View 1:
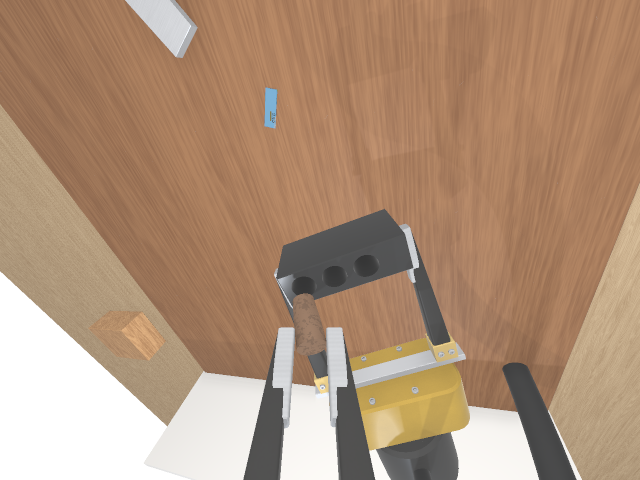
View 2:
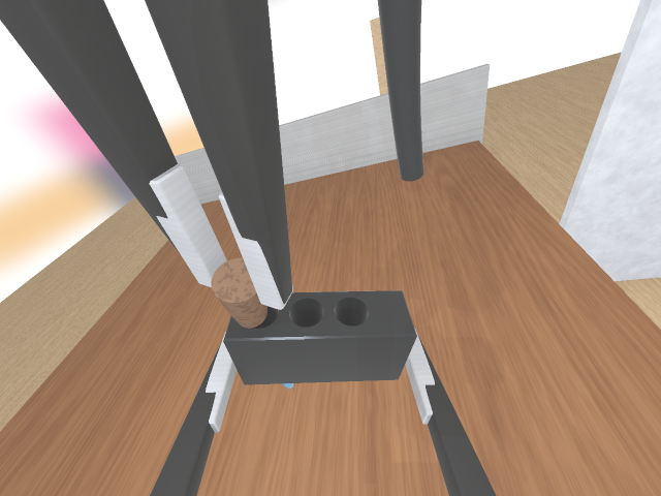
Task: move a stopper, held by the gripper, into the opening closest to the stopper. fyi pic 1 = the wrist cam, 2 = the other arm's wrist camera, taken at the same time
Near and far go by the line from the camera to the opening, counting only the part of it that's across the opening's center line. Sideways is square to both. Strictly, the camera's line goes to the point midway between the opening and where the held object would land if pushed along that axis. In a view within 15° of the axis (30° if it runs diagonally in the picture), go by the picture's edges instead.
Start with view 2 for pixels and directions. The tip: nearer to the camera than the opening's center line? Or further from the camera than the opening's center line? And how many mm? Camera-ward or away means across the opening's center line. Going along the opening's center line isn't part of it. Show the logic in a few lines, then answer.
View 2: tip at (251, 312), opening at (261, 313)
View 1: tip at (303, 300), opening at (303, 286)
Let g be the gap along the axis, d the offset away from view 2's camera, and s the offset to the right in view 2
s ≈ -3.7 mm
In view 2 it looks 1.4 mm out along the axis: 0.61 g + 0.79 d + 0.02 s = 1.4
In view 1 it looks 8.0 mm out along the axis: 0.61 g - 0.54 d - 0.58 s = 8.0
Solving: g = 6.7 mm, d = -3.3 mm
So: 3.3 mm nearer

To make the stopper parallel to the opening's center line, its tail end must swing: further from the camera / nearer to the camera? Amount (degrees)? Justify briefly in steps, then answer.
If it were straight, the stopper would be seen about 39° from end-on
It's seen about 23° from end-on
Its tail end leans 39 - 23 = 16° nearer to the camera, so its tip points further from the camera
So: 16 degrees further

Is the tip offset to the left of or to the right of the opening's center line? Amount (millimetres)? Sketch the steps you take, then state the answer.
Tip at (251, 312), opening at (261, 313)
Gap along the axis ≈ 6.7 mm
Pushed straight in, it lands at (254, 321)
Its miss has a component of 8.9 px to the left
Scale that way ≈ 2.43 px/mm
Offset = 8.9 / 2.43 = 3.7 mm
So: 3.7 mm left

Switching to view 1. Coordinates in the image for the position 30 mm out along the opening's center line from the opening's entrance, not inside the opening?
(302, 323)

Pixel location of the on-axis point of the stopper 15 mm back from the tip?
(307, 322)

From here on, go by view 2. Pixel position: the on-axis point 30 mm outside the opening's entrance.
(248, 263)

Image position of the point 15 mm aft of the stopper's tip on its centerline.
(245, 297)

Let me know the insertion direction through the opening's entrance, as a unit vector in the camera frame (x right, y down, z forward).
[-0.02, 0.77, 0.64]

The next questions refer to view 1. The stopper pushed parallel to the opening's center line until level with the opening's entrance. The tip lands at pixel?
(303, 293)

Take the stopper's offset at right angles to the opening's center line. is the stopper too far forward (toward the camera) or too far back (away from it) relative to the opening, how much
too far back, 4.9 mm
